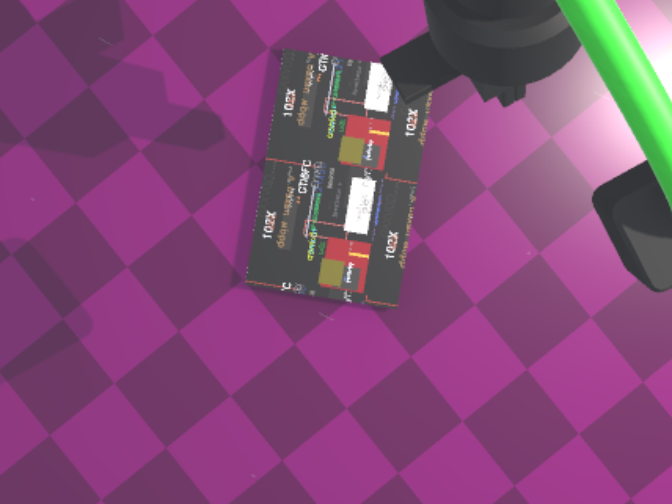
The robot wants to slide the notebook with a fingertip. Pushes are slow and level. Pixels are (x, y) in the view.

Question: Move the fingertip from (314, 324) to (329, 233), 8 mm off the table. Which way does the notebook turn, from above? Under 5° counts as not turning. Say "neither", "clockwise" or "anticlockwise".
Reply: neither
